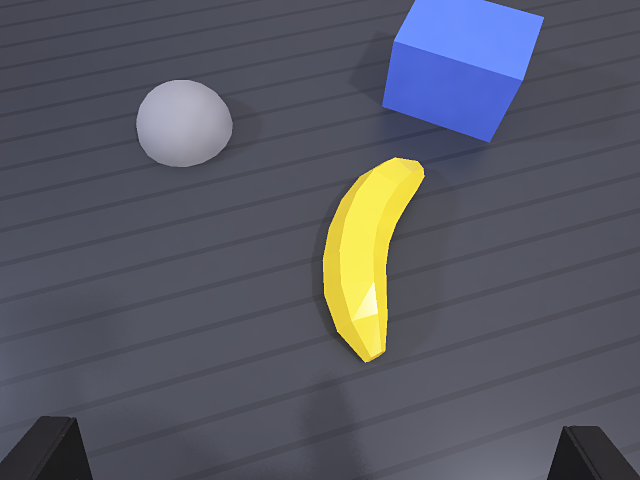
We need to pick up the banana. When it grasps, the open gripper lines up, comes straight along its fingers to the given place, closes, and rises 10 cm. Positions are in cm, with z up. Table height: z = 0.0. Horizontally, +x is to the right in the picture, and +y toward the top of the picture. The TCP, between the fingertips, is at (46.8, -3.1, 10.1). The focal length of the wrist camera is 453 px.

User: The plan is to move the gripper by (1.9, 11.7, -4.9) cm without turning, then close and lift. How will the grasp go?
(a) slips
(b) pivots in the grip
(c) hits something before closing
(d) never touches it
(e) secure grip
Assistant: d
